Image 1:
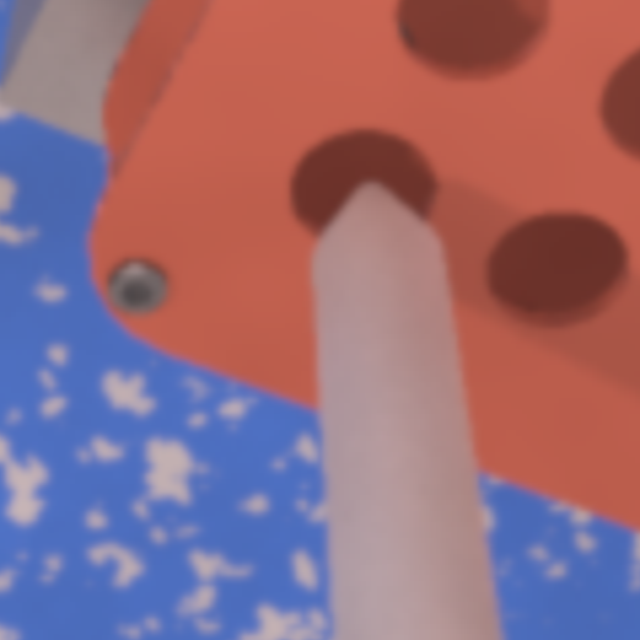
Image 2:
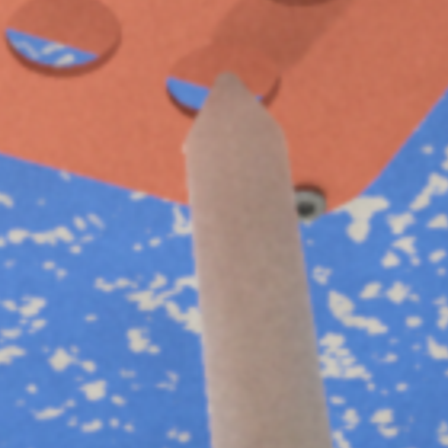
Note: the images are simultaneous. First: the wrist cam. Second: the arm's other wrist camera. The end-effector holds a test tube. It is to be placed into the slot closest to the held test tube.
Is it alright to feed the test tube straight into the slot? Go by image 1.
Yes. It's lined up and straight, so slide it straight in.
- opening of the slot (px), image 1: (363, 191)
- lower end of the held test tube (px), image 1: (370, 196)
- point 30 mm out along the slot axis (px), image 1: (390, 461)
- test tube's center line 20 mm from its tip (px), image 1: (388, 364)
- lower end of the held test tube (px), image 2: (227, 81)
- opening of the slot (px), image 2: (223, 84)
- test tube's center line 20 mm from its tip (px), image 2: (246, 238)
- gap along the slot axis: 0.2 mm
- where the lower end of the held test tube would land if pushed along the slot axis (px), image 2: (226, 79)
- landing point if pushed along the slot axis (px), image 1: (370, 194)
